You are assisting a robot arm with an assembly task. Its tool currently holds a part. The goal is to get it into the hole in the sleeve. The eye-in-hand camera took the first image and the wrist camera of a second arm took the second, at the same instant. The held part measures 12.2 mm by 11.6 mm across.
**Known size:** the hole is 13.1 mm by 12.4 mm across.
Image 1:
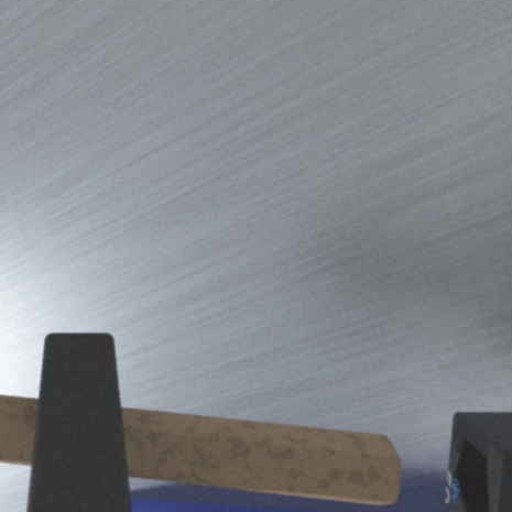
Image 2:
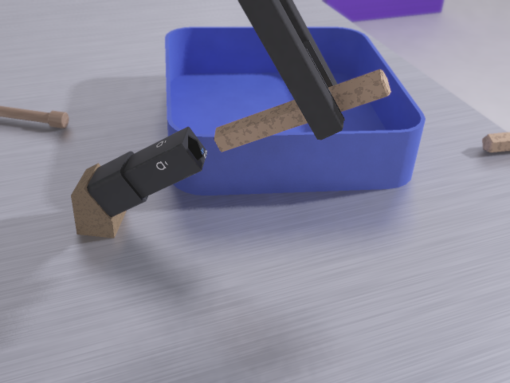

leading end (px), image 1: [391, 473]
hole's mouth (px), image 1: [470, 479]
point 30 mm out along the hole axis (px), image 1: [292, 479]
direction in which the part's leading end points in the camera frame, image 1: [0.99, 0.09, -0.07]
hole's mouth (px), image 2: [195, 148]
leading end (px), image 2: [219, 140]
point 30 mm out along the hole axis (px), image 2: [248, 122]
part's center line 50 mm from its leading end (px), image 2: [316, 107]
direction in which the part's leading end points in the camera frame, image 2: [-0.88, 0.26, 0.39]
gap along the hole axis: 12.6 mm
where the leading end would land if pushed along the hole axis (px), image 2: [197, 151]
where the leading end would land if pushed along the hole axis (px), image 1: [465, 473]
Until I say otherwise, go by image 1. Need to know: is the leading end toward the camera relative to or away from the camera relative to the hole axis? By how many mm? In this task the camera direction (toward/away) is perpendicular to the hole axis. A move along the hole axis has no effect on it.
away, 1.8 mm
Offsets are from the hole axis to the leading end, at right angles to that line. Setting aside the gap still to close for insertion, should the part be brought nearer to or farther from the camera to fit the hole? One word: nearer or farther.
nearer
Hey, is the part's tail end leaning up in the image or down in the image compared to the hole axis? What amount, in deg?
up, 6°
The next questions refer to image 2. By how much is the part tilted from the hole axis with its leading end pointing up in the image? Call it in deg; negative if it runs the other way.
+6
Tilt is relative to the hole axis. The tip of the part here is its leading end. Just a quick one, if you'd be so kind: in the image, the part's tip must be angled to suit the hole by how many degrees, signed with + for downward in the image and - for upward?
+6°
